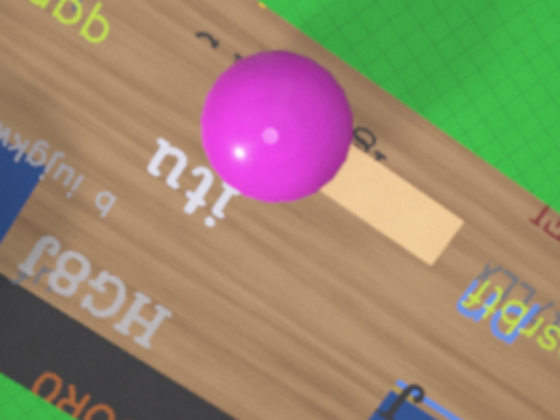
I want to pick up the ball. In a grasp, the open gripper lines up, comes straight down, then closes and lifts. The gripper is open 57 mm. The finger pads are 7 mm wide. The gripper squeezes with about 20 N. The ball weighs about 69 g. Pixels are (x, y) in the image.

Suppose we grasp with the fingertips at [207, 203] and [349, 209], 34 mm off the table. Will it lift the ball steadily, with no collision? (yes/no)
no
